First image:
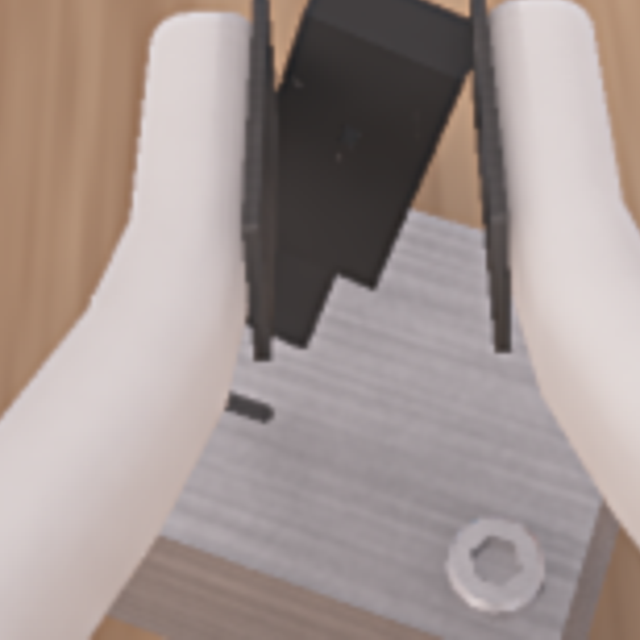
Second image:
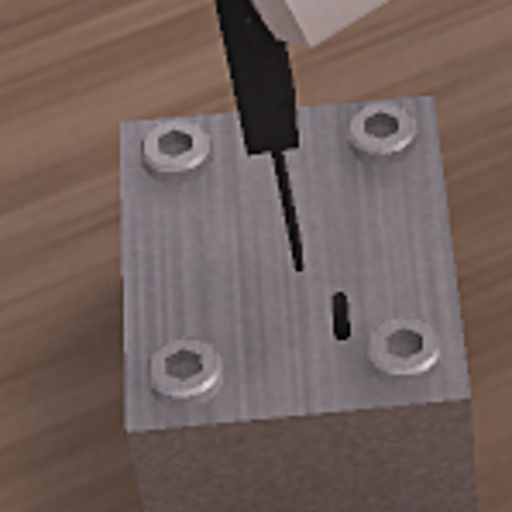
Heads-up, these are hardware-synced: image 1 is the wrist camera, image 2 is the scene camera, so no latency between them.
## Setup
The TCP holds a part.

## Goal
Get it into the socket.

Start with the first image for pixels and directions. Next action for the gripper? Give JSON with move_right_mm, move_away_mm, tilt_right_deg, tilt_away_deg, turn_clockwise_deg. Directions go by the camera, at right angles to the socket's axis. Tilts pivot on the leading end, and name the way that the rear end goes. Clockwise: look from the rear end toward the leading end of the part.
{"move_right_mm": -3.6, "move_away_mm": -1.6, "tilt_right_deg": -14, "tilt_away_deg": 4, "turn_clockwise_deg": 1}
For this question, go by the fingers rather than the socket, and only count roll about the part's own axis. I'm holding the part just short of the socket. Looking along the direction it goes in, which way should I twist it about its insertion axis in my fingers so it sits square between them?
Counterclockwise
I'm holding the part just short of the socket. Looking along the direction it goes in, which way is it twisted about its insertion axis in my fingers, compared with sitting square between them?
Clockwise
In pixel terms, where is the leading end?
[275, 333]
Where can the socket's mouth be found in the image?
[237, 404]
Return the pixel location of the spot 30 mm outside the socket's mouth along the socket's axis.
[198, 183]
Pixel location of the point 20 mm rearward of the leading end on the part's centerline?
[328, 193]
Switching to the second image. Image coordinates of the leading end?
[298, 256]
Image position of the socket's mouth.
[340, 316]
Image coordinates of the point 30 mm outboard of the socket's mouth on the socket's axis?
[314, 87]
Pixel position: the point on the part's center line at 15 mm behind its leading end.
[270, 117]
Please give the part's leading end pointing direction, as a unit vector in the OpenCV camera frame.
[0.08, 0.78, 0.62]
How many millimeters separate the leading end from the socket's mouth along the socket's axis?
6.3 mm
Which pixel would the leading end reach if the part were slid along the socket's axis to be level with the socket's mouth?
[304, 300]
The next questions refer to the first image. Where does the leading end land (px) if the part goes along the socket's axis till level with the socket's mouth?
[281, 375]
